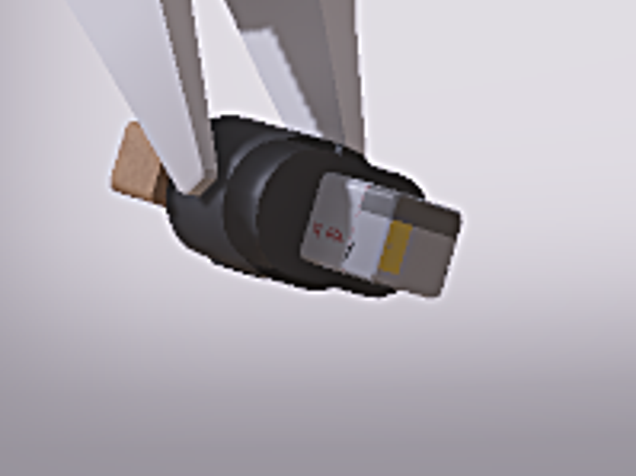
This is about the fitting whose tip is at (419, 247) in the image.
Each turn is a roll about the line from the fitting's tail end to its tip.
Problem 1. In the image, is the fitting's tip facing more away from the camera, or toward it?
Toward
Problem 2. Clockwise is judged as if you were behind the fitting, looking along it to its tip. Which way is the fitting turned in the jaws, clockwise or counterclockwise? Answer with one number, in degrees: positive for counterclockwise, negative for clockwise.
5.1
